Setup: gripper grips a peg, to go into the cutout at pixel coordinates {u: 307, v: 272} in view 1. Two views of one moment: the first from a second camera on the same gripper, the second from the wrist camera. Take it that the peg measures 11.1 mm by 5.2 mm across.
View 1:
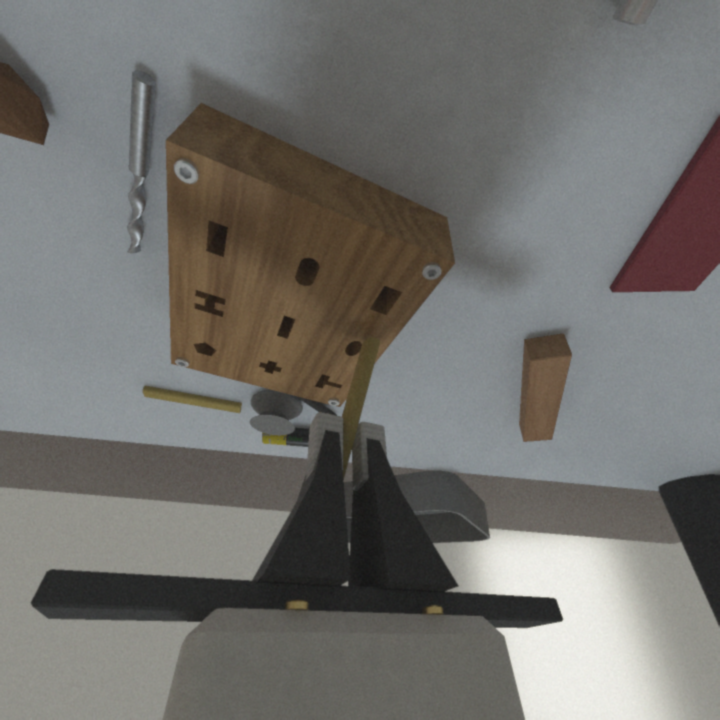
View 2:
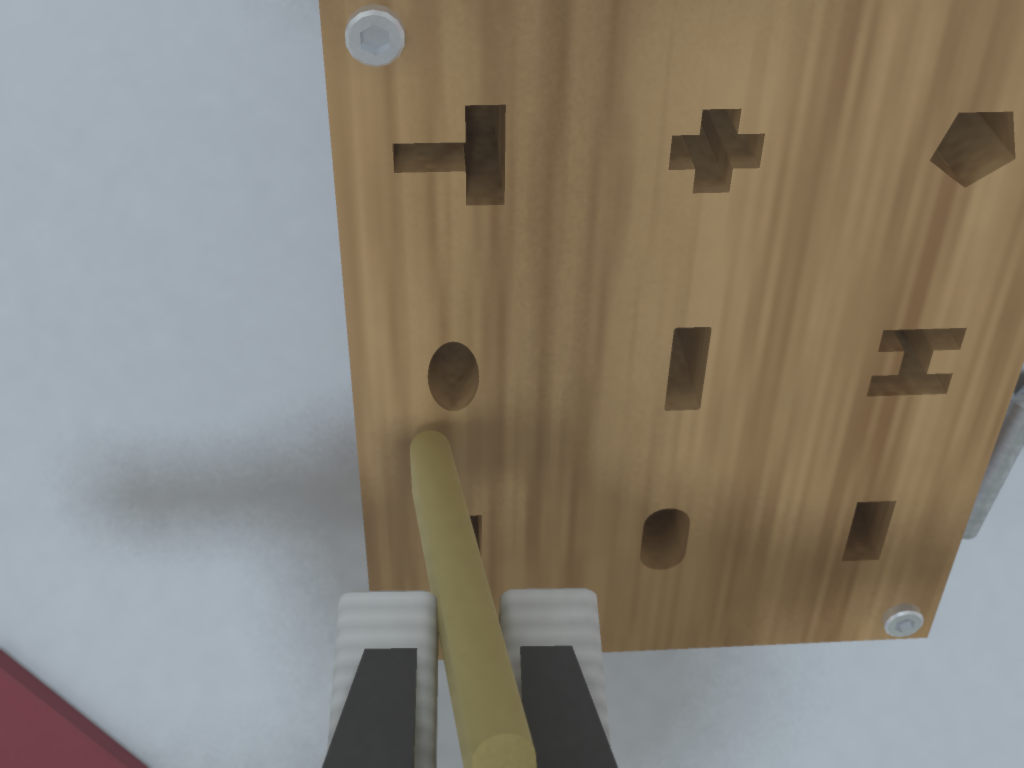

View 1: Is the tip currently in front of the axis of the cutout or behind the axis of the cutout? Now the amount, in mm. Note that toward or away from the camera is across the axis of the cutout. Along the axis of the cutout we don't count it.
27.5 mm behind
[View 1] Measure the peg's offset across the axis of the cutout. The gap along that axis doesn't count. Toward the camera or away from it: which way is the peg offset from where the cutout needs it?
Away
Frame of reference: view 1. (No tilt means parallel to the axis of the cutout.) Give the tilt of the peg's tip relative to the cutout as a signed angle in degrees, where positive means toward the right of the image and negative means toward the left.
+10°
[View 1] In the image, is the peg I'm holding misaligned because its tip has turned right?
Yes
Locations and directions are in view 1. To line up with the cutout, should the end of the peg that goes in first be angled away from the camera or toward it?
away
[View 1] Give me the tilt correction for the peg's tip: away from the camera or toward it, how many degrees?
Away from the camera, 17°
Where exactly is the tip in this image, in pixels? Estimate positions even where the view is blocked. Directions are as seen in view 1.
[371, 342]
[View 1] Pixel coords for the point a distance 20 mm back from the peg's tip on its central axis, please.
[358, 388]
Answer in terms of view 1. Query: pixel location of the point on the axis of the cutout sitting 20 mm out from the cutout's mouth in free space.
[297, 314]
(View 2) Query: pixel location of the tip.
[431, 469]
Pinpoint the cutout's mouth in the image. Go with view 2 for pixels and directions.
[664, 539]
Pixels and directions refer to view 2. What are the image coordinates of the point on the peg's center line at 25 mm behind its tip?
[451, 560]
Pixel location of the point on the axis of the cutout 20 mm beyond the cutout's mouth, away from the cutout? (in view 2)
[690, 650]
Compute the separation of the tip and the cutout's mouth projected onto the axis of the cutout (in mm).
4.2
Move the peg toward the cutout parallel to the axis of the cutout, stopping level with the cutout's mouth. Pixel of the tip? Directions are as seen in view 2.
[430, 448]
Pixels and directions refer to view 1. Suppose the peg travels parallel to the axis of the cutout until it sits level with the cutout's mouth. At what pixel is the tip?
[371, 334]
